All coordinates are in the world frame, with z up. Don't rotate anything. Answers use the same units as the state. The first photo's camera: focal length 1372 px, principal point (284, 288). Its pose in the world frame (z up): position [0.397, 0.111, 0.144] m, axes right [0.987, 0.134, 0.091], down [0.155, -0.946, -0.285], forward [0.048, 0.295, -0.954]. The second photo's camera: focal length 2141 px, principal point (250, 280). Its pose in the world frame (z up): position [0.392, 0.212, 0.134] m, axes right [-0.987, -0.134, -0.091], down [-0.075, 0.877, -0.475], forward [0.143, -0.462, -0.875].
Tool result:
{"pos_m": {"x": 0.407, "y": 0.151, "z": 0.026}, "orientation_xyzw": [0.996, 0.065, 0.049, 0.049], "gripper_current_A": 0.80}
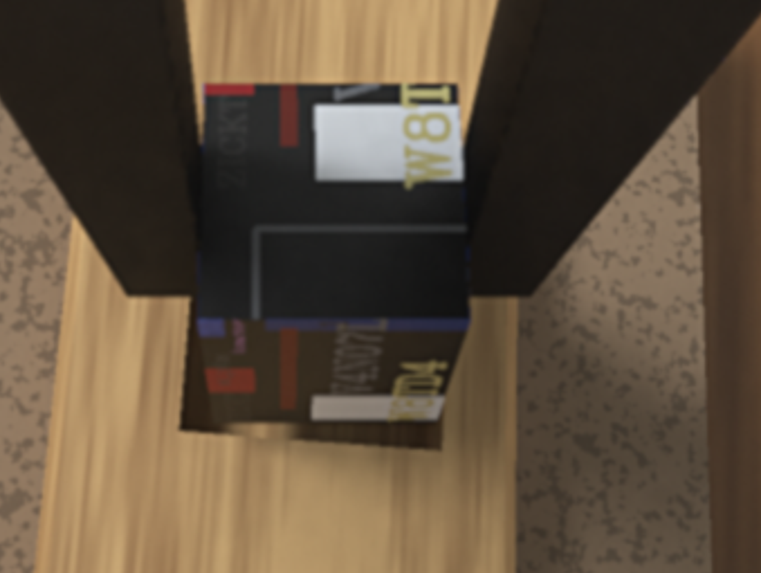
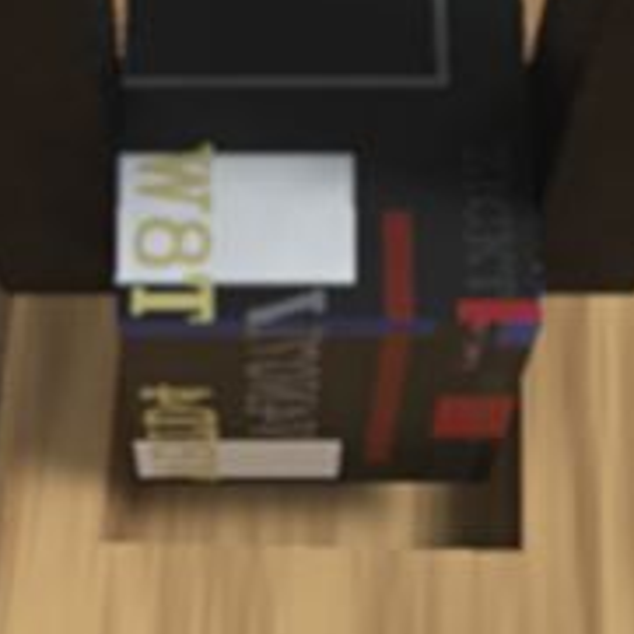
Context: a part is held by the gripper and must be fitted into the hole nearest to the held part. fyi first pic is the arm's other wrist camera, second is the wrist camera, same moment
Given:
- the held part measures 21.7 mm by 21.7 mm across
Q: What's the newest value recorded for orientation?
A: [0.996, 0.065, 0.049, 0.049]
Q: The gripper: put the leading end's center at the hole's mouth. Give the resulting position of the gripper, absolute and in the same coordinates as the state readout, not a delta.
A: {"x": 0.407, "y": 0.152, "z": 0.024}
